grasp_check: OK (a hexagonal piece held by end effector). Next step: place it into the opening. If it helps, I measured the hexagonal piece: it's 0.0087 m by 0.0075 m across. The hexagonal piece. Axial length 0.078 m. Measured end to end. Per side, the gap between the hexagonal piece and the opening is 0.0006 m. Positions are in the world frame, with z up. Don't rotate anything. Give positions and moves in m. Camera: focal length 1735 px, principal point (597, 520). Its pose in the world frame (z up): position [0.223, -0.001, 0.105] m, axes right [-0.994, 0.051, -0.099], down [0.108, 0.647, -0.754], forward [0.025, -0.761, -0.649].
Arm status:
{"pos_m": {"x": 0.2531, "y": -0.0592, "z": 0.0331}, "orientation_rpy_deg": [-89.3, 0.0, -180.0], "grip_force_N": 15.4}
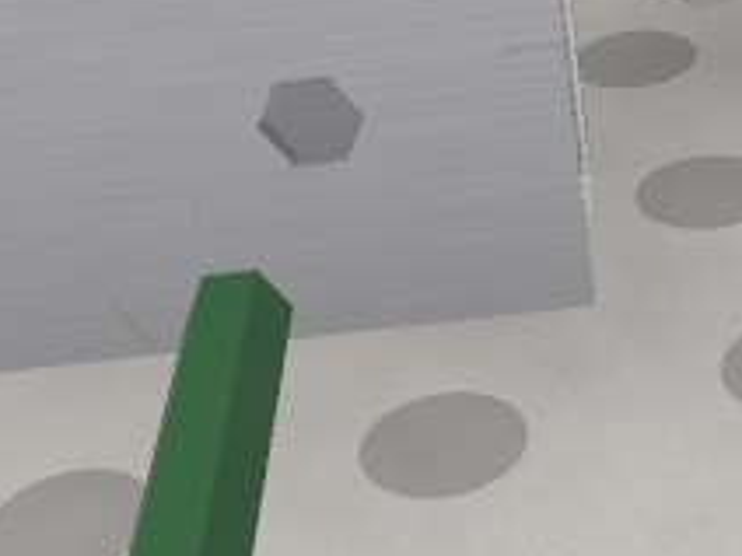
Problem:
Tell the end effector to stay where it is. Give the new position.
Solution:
{"x": 0.2531, "y": -0.0592, "z": 0.0331}
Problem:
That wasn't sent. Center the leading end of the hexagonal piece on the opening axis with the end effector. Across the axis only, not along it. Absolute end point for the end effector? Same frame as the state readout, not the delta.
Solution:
{"x": 0.2494, "y": -0.0592, "z": 0.0340}
